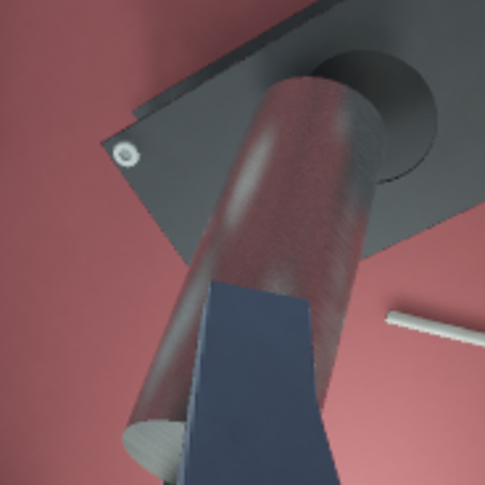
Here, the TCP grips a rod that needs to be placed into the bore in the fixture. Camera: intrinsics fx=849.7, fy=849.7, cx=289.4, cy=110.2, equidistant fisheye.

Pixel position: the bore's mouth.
(365, 119)
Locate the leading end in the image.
(318, 130)
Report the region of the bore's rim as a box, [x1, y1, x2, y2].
[295, 50, 437, 184]
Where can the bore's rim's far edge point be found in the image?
(345, 180)
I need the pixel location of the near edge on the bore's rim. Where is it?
(387, 53)
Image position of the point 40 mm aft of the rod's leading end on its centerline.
(275, 268)
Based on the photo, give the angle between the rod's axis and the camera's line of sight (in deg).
44.6 deg
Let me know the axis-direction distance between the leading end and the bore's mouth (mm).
8.0 mm
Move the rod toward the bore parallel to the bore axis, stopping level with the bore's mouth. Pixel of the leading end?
(323, 118)
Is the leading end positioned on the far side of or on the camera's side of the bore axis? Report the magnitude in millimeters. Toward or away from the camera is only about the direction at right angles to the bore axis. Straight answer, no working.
far side, 3.1 mm
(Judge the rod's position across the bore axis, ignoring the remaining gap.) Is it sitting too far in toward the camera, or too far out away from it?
Too far out away from it
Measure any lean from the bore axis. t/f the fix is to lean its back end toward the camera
true
